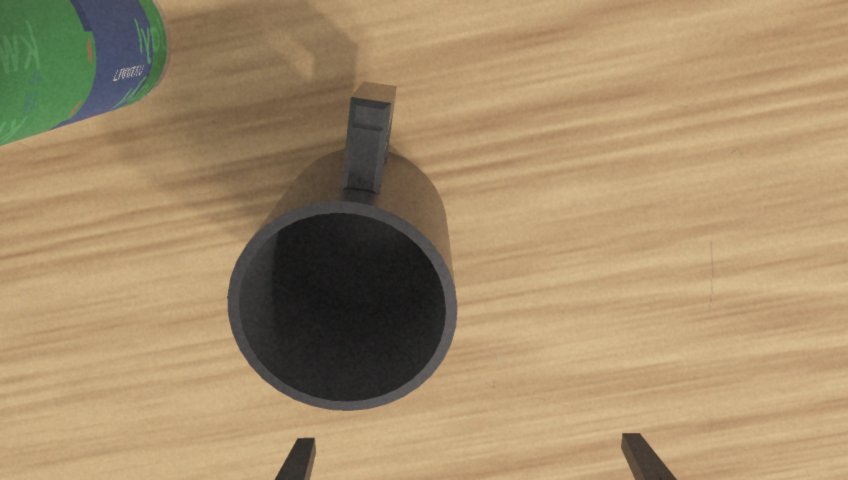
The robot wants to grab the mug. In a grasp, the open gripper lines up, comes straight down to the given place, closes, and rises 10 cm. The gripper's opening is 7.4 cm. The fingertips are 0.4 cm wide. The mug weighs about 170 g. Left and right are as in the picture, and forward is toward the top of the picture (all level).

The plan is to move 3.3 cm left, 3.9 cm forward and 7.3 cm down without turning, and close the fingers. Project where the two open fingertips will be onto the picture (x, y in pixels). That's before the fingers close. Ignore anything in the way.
(242, 208) and (468, 204)

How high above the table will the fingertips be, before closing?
5.6 cm

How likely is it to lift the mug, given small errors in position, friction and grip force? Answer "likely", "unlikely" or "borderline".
likely

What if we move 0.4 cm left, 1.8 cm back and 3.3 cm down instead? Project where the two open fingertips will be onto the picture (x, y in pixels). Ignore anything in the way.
(323, 428) and (571, 424)

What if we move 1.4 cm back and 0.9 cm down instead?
(323, 469) and (607, 465)

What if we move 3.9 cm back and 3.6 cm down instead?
(339, 477) and (576, 474)
